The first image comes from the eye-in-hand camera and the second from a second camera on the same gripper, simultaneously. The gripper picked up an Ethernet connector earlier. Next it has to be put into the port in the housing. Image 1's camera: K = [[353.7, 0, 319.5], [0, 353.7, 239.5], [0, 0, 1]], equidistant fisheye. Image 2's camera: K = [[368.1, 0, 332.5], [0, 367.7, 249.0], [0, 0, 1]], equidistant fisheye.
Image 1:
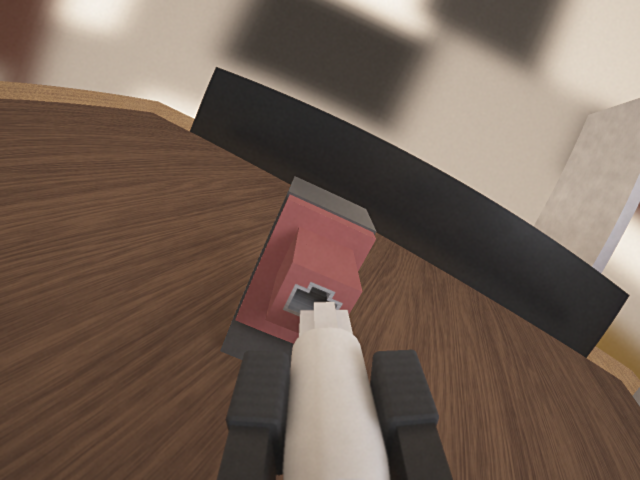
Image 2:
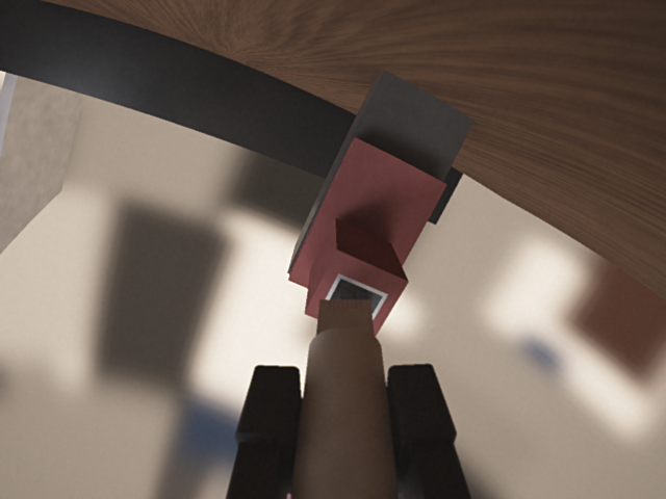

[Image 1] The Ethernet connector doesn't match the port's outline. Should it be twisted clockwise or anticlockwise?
clockwise
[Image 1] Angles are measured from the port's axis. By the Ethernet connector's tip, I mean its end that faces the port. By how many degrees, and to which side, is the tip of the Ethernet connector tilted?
2° to the left
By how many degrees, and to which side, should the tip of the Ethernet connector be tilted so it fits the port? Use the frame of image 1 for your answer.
2° to the right
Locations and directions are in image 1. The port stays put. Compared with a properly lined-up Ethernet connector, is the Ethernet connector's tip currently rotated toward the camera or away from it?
The tip is rotated 5° away from the camera.
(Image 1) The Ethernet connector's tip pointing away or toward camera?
away
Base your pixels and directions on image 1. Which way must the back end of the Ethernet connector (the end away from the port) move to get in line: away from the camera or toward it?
Away from the camera
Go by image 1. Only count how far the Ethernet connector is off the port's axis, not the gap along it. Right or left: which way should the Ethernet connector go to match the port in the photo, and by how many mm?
Left, 3 mm
